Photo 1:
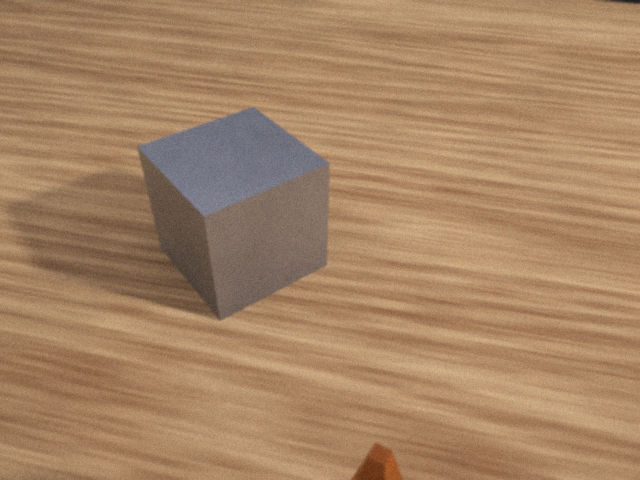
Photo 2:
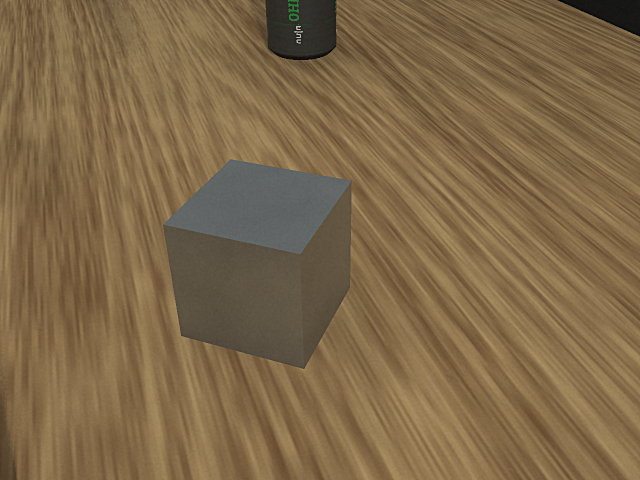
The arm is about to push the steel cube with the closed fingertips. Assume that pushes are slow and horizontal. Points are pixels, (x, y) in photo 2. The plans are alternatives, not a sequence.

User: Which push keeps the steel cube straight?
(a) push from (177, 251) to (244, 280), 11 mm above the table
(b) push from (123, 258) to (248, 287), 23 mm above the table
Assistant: (a)

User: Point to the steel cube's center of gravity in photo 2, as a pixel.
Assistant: (265, 259)

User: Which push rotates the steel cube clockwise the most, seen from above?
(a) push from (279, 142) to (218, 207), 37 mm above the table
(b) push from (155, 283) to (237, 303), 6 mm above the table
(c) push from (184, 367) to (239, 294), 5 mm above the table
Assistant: (c)

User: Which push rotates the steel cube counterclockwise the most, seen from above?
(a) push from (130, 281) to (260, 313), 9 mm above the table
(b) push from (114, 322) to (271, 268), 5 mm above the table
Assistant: (a)
